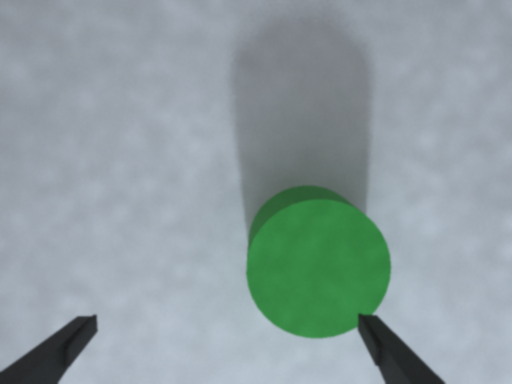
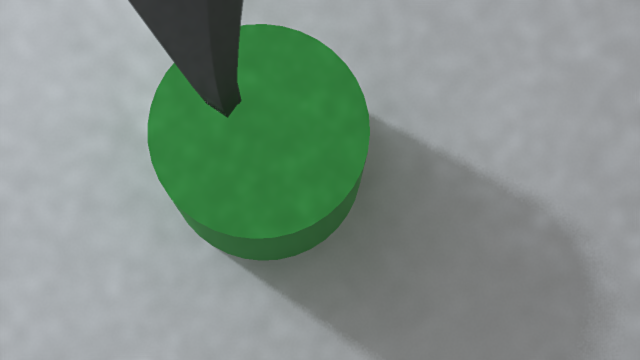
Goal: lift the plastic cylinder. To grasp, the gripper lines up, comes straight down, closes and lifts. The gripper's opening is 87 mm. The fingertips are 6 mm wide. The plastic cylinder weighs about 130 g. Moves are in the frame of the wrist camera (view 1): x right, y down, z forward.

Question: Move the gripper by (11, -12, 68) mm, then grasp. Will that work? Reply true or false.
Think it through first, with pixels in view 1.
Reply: Open fingertips: (171, 256) and (345, 255)
Their height above the table: 23 mm
Way in: a finger hits the plastic cylinder at (358, 263).
Answer: false

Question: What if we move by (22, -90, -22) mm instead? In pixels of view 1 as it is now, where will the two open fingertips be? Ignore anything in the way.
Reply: (146, 27) and (454, 25)

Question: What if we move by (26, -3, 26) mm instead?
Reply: (187, 295) and (407, 294)
